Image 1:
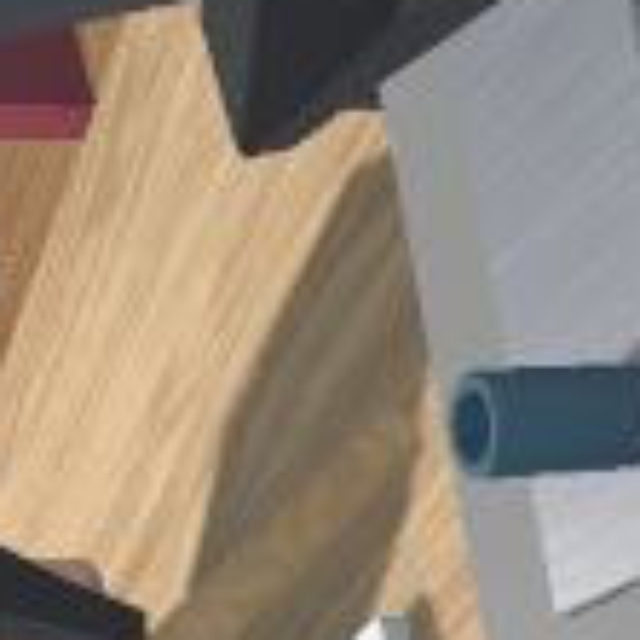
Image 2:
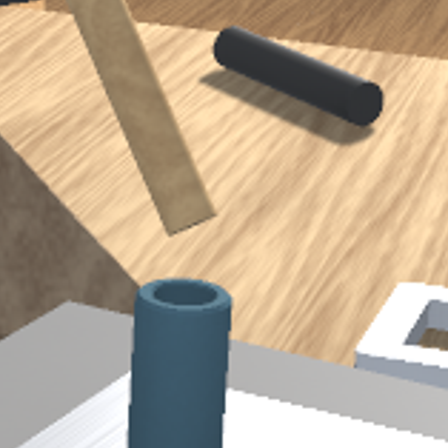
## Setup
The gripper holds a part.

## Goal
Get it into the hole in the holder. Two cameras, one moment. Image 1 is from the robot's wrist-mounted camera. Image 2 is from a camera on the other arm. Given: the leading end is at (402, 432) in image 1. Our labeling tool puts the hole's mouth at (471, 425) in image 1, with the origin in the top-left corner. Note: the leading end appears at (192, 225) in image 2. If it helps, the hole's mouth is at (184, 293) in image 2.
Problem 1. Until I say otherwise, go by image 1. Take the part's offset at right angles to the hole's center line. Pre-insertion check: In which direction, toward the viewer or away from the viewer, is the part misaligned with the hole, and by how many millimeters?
Away from the viewer, 0.8 mm
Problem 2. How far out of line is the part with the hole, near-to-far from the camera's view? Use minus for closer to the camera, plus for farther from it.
+0.8 mm
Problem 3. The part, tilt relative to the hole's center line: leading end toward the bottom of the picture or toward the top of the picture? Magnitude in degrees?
up, 34°
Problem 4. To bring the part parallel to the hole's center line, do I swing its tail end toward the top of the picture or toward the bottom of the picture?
up
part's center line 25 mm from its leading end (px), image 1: (205, 622)
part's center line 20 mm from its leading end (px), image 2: (108, 30)
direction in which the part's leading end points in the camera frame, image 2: [0.40, 0.91, -0.08]
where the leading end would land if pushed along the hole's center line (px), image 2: (188, 290)
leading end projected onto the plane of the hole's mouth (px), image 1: (467, 428)
